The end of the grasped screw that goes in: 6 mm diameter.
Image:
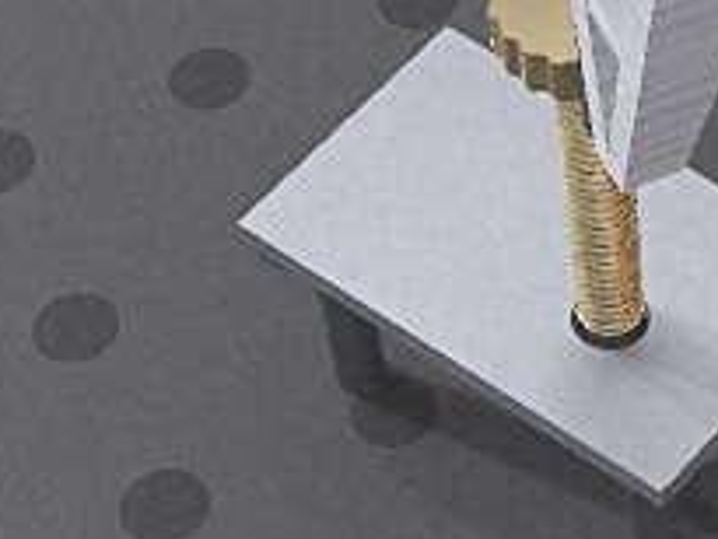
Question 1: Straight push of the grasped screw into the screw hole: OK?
Yes. It's lined up and straight, so push it straight in.
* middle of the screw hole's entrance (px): (610, 317)
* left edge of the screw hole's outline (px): (570, 320)
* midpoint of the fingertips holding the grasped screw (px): (576, 50)
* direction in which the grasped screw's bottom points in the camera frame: [0.00, 0.48, 0.88]
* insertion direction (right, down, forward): [0.00, 0.49, 0.87]
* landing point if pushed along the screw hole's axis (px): (611, 318)
